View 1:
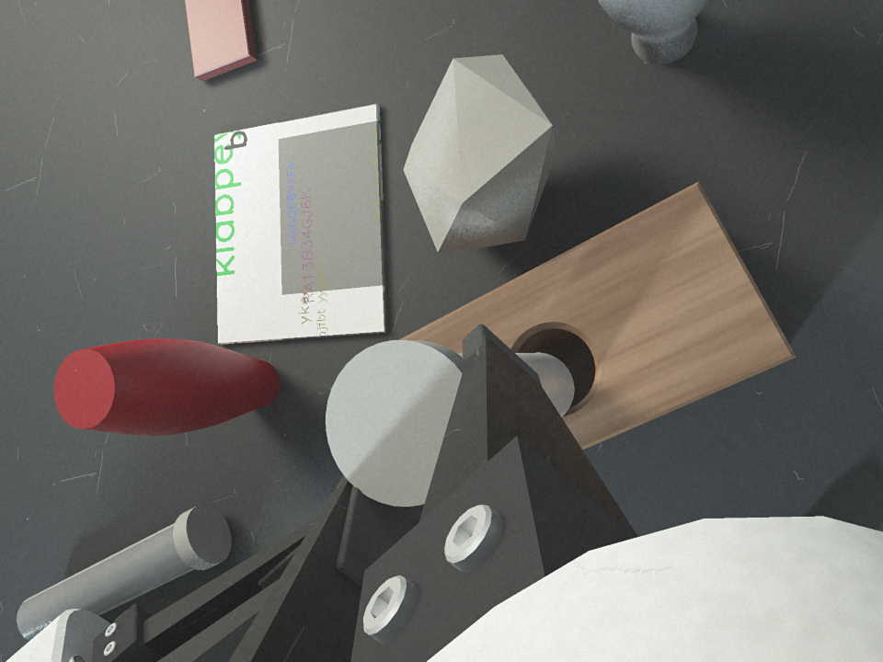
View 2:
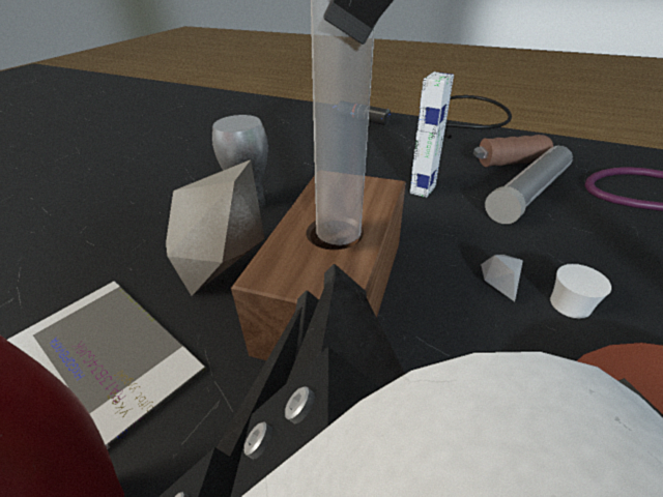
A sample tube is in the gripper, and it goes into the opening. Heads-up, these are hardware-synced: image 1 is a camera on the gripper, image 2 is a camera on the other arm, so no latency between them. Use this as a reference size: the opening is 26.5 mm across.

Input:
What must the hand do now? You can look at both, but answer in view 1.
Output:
Move the sample tube 3.5 mm right and 6.0 mm up in the image. Then push it straight in.
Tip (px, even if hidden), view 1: (538, 388)
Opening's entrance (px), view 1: (552, 369)
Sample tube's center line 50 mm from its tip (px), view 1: (498, 398)
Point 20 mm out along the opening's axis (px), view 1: (539, 369)
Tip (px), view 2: (338, 232)
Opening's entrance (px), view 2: (334, 231)
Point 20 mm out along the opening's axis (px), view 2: (334, 199)
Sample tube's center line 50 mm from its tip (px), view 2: (340, 138)
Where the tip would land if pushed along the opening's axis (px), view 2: (338, 239)
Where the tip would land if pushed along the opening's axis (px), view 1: (541, 388)

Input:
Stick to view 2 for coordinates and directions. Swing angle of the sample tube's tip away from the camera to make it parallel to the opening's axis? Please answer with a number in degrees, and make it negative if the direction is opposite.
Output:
0
